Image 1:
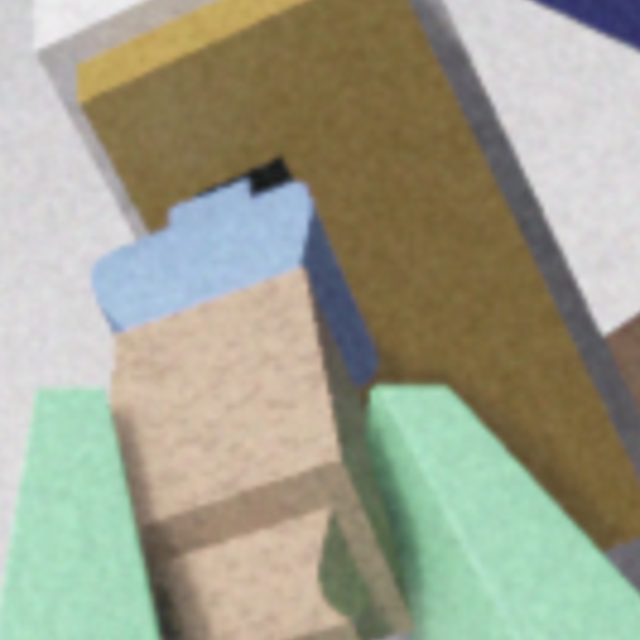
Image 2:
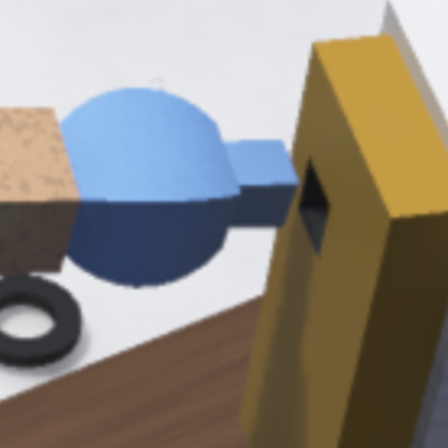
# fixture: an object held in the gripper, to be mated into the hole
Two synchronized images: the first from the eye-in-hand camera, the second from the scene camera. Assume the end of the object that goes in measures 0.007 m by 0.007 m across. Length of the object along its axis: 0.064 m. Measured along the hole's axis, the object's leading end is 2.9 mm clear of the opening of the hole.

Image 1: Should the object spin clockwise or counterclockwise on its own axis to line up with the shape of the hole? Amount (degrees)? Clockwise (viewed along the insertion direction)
Counterclockwise, 3°

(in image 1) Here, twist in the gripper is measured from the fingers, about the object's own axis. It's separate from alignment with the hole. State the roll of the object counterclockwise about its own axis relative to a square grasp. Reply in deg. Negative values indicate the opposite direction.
24

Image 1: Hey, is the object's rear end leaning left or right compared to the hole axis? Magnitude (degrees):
Left, 2°

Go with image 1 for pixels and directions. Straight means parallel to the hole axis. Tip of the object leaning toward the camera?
No

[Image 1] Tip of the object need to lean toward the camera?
Yes
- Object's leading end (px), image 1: (224, 228)
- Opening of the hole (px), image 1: (258, 214)
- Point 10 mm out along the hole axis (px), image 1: (271, 270)
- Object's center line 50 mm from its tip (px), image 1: (256, 555)
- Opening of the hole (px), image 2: (313, 207)
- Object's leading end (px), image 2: (284, 183)
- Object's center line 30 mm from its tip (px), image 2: (23, 191)
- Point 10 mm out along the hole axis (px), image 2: (226, 217)
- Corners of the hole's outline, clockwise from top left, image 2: (309, 157), (329, 205), (318, 257), (298, 210)
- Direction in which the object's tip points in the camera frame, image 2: [0.99, -0.05, 0.15]
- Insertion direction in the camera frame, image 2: [0.99, -0.12, 0.10]
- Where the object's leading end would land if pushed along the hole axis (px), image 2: (308, 180)
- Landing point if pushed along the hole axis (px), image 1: (221, 213)

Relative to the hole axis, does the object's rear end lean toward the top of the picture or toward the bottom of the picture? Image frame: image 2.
Up

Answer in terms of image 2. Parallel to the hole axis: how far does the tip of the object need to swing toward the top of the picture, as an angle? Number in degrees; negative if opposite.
4
